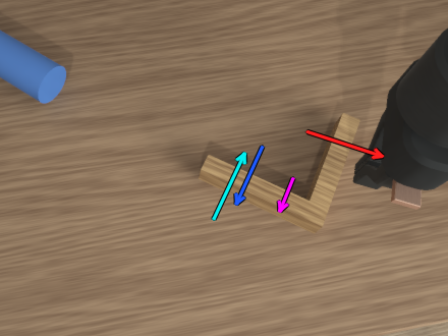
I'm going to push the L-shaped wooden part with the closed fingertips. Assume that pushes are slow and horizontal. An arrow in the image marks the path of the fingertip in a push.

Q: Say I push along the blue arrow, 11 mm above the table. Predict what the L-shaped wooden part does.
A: It slides, and turns counterclockwise by about 20° (seen from above).
